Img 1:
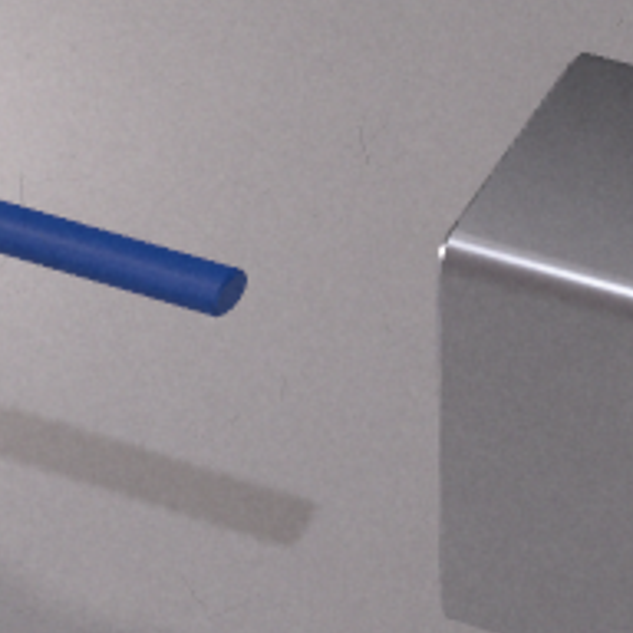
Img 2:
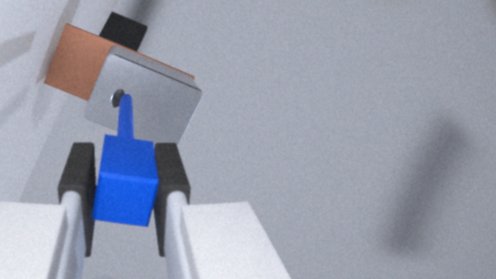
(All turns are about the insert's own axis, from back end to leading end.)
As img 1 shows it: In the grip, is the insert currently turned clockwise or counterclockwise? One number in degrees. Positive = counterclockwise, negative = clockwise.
10

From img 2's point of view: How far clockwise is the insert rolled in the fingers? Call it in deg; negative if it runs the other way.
10
